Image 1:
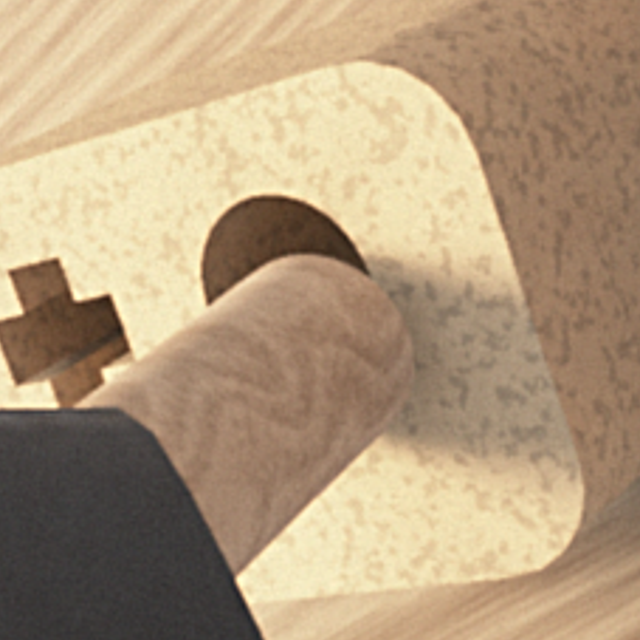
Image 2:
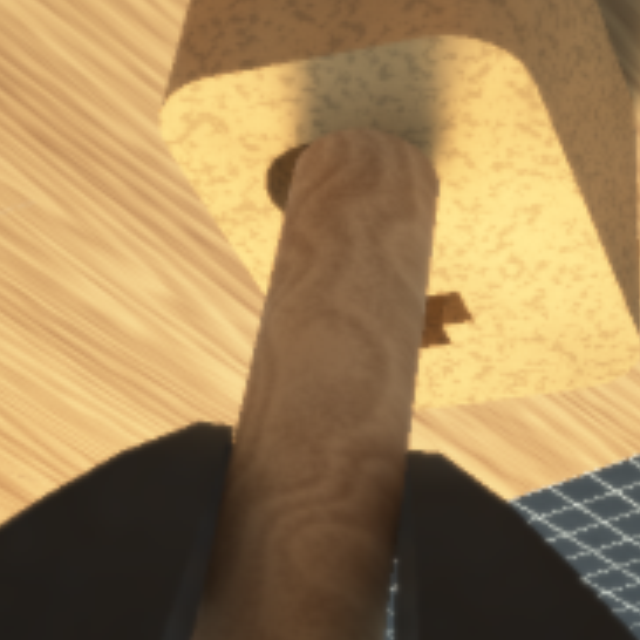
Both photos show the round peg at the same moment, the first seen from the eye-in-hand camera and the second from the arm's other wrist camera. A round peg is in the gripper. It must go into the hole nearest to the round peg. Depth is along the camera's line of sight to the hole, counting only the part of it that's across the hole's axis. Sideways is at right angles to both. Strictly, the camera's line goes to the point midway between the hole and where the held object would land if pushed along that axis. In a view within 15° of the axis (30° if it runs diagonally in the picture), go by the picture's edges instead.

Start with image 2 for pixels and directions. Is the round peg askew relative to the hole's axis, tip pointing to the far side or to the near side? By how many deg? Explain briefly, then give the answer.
Tip at (368, 173)
50 mm back along its center line: (317, 466)
If it were straight, that would be at (327, 493)
The difference has a component of 22.5 px to the near side
At about 4.12 px/mm, that's 22.5 / 4.12 = 5.5 mm
Its back end leans asin(5.5 / 50) = 6° that way, so its tip points to the far side
Final answer: 6° to the far side

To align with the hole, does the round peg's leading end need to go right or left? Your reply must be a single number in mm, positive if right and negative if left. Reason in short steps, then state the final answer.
Tip at (368, 173), hole at (336, 189)
Gap along the axis ≈ 1.0 mm
Pushed straight in, it lands at (368, 168)
Its miss has a component of 28.6 px right
Scale that way ≈ 7.26 px/mm
Offset = 28.6 / 7.26 = 3.9 mm
Final answer: -3.9

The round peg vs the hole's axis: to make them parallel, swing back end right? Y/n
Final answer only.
Yes

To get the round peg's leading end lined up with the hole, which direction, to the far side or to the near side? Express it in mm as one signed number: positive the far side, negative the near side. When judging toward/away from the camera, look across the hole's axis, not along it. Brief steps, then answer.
Image 2: tip at (368, 173), hole at (336, 189)
Image 1: tip at (326, 345), hole at (285, 291)
Let g be the gap along the axis, d the offset away from image 2's camera, and s the offset to the right in image 2
s ≈ 3.9 mm
In image 2 it looks -2.7 mm out along the axis: 0.77 g + 0.64 d - 0.01 s = -2.7
In image 1 it looks 6.6 mm across the axis (down is positive): -0.67 d + 0.75 s = 6.6
Solving: g = 1.1 mm, d = -5.5 mm
Final answer: 5.5

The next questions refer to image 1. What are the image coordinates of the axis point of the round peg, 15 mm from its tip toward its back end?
(261, 401)

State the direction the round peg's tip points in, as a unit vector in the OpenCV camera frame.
[0.51, -0.35, 0.79]

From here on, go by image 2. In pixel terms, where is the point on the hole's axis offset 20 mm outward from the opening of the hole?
(320, 304)

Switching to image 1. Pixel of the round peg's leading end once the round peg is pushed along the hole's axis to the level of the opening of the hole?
(331, 341)

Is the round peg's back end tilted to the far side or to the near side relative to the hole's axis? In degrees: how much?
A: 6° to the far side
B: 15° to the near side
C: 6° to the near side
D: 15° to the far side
C

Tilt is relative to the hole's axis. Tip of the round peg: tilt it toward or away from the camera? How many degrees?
Toward, 6°
